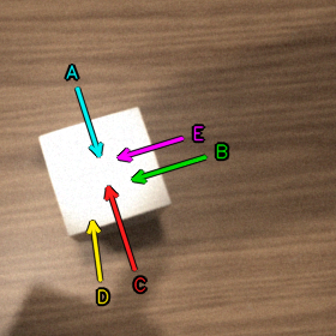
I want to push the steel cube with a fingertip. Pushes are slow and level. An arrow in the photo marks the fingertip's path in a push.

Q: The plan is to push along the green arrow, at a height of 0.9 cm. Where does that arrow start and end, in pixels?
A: From (204, 157) to (133, 179)

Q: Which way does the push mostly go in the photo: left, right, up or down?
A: left

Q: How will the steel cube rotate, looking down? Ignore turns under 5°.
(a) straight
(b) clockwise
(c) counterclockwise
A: a
